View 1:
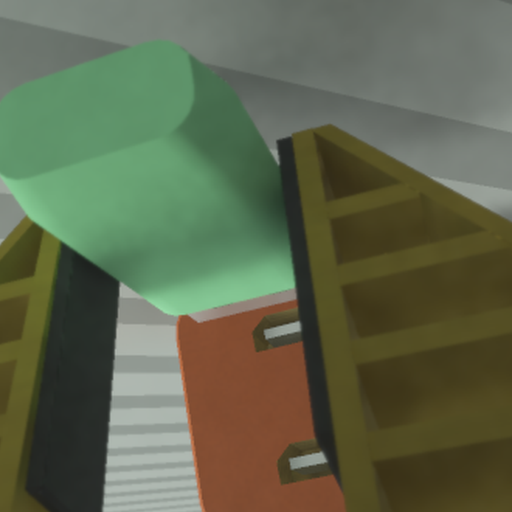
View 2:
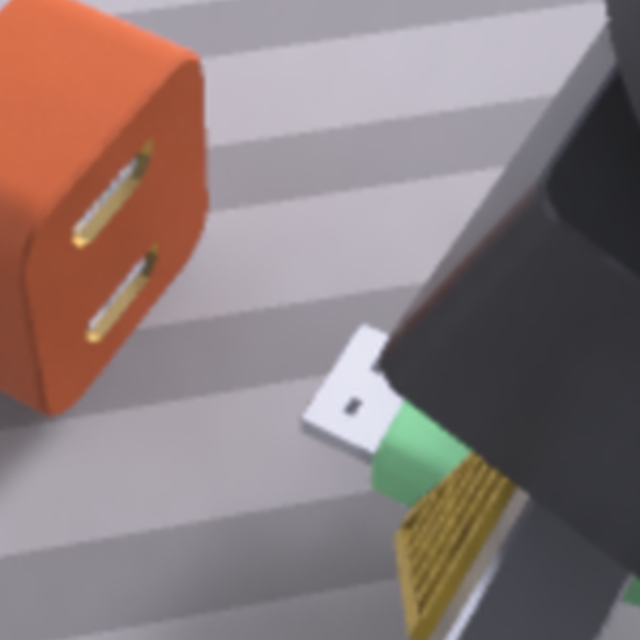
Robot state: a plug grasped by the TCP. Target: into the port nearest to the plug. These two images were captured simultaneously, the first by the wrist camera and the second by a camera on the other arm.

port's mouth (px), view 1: (302, 323)
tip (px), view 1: (257, 288)
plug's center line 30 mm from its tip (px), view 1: (145, 171)
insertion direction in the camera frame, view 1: [0.31, 0.38, 0.87]
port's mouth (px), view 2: (124, 295)
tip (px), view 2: (329, 381)
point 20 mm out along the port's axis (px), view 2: (273, 371)
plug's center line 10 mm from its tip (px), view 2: (413, 420)
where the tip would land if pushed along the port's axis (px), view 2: (123, 277)
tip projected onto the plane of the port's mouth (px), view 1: (305, 347)

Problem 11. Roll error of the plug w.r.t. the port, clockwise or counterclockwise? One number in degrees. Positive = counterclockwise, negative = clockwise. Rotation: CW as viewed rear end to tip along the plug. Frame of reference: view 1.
-1

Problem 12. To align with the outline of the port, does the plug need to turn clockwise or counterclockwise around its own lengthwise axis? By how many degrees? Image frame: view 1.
counterclockwise, 1 degree

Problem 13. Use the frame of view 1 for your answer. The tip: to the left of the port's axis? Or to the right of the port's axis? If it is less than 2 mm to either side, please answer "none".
none

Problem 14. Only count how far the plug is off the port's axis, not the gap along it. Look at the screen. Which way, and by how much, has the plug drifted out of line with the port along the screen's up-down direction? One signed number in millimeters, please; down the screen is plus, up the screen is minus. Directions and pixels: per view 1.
+3.3 mm

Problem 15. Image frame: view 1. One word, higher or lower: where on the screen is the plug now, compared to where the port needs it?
lower

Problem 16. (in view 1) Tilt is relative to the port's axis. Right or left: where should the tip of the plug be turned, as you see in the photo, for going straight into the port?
left

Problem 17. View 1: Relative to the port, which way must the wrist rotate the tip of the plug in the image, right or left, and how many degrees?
Left, 2 degrees
